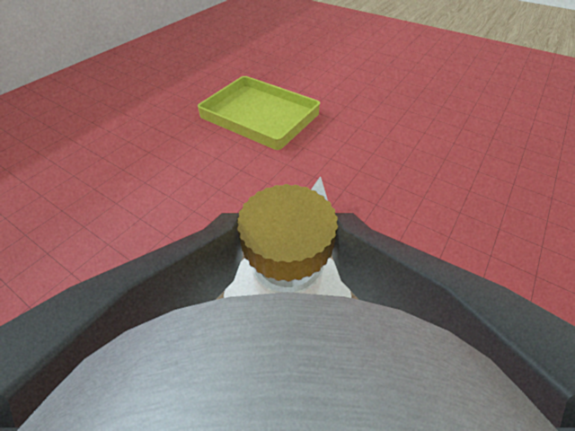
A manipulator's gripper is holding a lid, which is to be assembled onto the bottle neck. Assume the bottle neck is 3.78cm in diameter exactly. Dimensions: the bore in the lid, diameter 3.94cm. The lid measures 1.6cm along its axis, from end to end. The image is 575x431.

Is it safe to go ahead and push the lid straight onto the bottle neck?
Yes. It's lined up and straight, so guide it straight on.
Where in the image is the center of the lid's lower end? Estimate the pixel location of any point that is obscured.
(287, 240)
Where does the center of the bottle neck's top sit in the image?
(287, 260)
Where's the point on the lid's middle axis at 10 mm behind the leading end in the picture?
(287, 227)
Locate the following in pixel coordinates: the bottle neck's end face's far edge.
(287, 232)
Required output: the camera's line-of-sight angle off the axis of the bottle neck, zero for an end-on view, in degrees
32
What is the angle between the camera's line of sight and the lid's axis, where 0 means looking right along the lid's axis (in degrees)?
36
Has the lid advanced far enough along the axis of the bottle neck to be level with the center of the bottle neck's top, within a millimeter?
no
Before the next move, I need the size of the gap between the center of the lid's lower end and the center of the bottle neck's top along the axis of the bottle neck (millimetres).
17.9
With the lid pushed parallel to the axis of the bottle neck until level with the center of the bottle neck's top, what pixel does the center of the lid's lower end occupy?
(287, 260)
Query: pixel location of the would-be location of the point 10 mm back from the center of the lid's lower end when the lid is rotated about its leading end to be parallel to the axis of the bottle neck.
(287, 227)
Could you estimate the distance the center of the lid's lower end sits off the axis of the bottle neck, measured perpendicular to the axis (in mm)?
0.2
